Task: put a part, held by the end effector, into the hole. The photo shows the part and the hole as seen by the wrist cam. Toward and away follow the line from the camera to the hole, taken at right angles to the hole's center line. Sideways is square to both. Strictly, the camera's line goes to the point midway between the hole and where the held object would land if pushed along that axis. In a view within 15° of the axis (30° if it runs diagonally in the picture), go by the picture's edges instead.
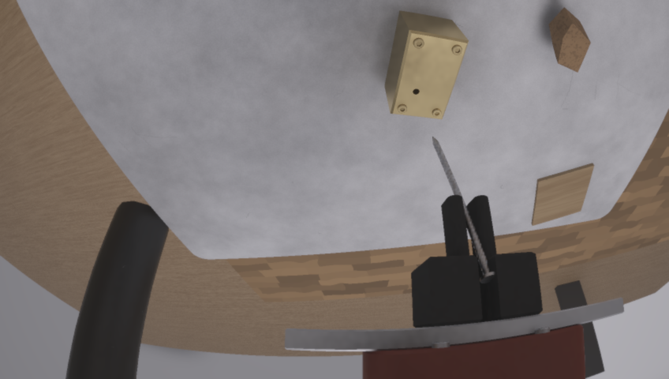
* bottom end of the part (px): (432, 136)
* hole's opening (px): (416, 91)
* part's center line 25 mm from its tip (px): (451, 179)
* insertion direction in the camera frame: [0.01, -0.76, 0.66]
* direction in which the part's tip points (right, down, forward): [-0.09, -0.75, 0.66]
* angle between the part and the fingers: 17°
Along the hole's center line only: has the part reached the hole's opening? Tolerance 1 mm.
no
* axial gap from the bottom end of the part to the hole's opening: 41 mm
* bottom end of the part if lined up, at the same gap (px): (432, 142)
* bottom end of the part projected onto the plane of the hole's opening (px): (415, 86)
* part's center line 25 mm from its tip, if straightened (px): (445, 179)
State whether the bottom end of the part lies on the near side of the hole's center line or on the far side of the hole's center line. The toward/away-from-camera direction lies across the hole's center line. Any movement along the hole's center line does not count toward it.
near side
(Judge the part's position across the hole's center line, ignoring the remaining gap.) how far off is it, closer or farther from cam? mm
closer, 3 mm
